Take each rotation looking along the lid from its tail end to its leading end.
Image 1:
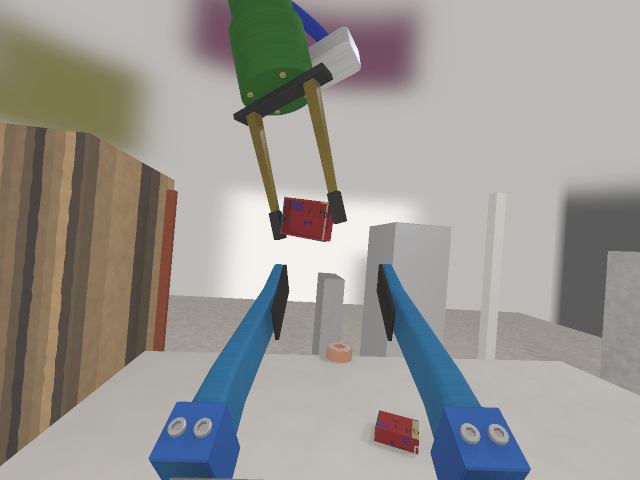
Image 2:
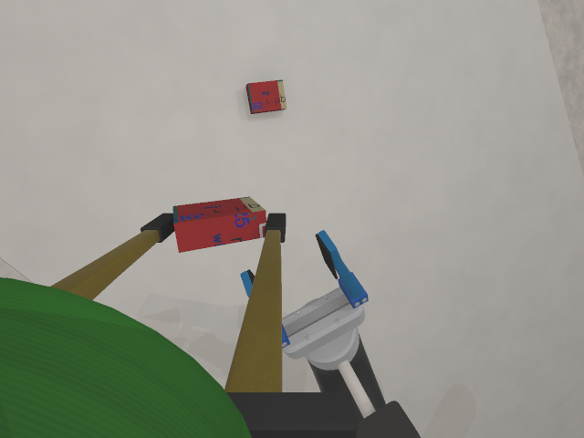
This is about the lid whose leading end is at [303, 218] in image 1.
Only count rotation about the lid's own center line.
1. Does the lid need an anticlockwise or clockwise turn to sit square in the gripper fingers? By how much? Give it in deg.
Clockwise, 22°
